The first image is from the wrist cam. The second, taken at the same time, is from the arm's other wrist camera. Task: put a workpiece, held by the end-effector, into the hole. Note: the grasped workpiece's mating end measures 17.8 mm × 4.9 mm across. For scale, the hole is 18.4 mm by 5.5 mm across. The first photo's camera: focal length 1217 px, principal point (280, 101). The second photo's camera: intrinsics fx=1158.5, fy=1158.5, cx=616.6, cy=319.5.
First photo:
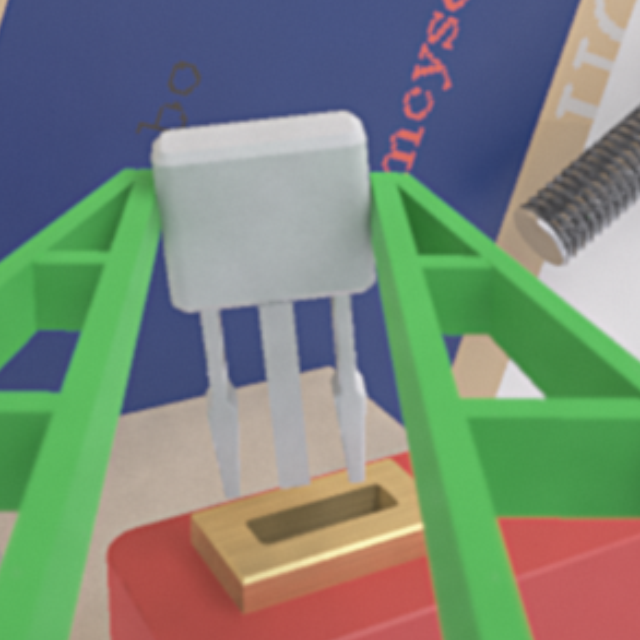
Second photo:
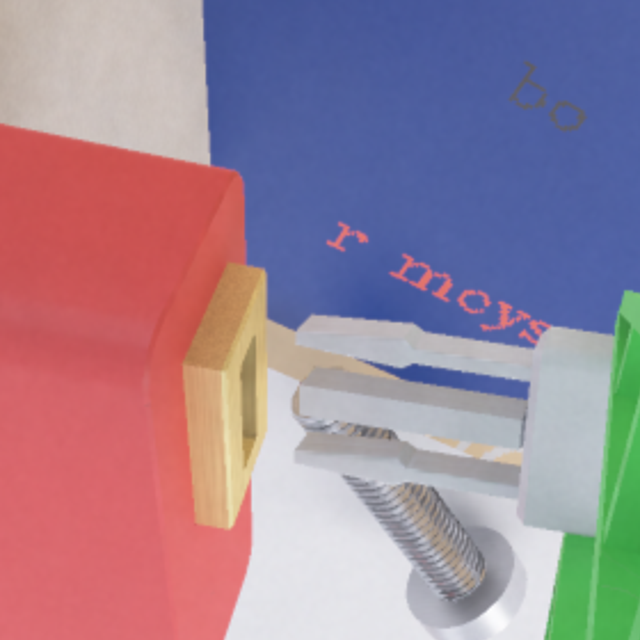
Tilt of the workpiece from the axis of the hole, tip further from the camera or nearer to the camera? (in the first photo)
Further
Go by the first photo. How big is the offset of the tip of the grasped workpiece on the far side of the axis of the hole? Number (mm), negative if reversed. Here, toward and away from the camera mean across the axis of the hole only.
-1.4
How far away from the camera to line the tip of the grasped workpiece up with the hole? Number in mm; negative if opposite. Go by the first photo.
1.4
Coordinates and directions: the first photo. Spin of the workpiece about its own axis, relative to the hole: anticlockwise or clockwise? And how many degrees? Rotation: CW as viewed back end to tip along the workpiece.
Clockwise, 23°
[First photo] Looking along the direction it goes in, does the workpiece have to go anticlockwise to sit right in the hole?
Yes
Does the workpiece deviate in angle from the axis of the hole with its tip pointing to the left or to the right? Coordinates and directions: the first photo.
Right
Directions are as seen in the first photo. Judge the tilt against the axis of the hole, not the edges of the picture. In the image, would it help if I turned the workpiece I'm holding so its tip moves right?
No
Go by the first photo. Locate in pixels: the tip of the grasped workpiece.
(293, 475)
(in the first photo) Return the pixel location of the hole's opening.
(323, 513)
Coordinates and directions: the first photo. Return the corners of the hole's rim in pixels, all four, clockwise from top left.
(242, 521), (378, 482), (402, 504), (263, 546)
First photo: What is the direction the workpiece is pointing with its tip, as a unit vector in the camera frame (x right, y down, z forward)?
[0.09, 0.93, 0.37]
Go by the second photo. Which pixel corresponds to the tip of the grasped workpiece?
(303, 389)
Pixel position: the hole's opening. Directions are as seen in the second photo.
(249, 404)
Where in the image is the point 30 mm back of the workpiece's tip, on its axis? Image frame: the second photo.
(574, 432)
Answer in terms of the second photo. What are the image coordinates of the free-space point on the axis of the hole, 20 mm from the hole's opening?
(429, 437)
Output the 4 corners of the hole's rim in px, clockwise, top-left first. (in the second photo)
(255, 330), (257, 436), (243, 473), (240, 368)
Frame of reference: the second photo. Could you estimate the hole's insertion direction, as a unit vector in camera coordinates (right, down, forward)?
[-0.98, -0.19, -0.10]
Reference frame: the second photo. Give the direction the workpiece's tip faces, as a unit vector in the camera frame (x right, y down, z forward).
[-0.99, -0.15, 0.05]
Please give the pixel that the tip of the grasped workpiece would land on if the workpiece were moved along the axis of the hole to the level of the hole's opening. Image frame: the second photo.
(249, 379)
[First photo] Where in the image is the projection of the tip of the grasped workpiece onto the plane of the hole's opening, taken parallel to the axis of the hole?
(293, 519)
